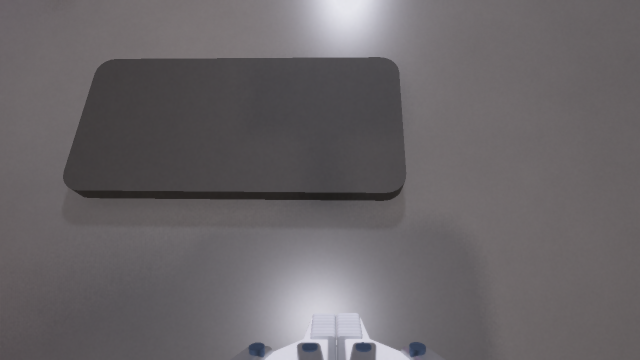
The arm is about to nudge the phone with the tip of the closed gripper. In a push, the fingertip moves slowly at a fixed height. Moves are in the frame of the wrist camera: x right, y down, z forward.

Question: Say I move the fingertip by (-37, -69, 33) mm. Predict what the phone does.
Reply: It slides along with almost no turn.

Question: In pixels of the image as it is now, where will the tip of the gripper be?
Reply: (247, 145)

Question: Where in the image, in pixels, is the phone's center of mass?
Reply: (240, 124)

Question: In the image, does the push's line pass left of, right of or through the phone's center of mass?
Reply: Through it

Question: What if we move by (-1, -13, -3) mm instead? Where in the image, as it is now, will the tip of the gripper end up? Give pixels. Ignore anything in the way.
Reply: (332, 301)

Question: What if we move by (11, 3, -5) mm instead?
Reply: (369, 351)

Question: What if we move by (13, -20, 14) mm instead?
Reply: (368, 270)
